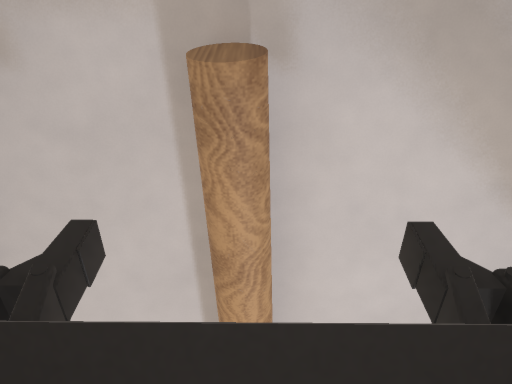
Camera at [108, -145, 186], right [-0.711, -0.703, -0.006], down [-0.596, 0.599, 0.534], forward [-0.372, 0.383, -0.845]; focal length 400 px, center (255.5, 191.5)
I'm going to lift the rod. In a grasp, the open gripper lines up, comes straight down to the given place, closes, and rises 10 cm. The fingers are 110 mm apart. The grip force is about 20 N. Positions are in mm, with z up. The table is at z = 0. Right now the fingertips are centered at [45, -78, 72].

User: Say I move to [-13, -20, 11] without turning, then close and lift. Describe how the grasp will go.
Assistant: It's held firmly, and lifts cleanly.
